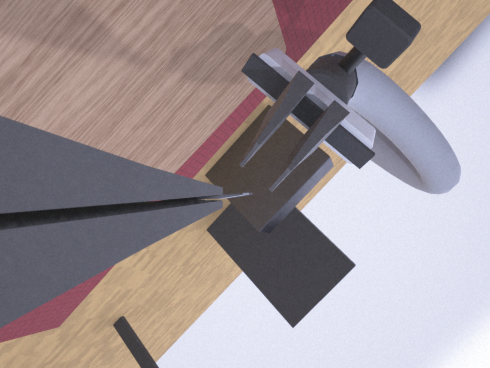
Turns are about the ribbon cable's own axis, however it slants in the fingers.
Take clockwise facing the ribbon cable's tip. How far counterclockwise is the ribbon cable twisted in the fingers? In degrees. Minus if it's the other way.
-9
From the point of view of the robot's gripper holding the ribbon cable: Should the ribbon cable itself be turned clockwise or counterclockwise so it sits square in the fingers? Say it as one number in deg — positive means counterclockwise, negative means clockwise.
-9
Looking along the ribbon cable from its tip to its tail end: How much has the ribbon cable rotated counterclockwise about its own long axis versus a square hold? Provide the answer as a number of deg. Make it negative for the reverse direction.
-9
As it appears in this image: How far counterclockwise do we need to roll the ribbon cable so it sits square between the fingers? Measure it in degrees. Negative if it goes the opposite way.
-9
